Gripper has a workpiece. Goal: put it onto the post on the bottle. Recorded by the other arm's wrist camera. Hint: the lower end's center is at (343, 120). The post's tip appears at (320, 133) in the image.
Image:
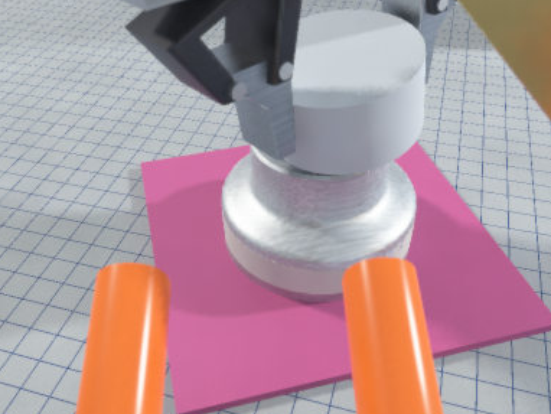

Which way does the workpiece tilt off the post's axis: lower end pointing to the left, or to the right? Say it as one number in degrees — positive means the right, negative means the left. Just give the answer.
7
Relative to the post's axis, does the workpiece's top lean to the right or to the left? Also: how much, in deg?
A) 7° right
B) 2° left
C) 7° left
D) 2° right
C
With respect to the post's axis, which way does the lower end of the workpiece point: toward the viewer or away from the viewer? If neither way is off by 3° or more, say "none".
Away
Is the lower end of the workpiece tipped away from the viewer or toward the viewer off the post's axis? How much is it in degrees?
Away, 7°
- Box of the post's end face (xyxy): [252, 98, 389, 175]
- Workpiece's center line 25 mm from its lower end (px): (337, 56)
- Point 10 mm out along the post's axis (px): (321, 107)
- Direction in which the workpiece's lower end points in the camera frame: [0.17, 0.68, 0.71]
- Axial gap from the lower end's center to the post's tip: 4.6 mm
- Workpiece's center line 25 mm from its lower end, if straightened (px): (348, 50)
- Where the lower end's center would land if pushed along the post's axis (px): (342, 132)
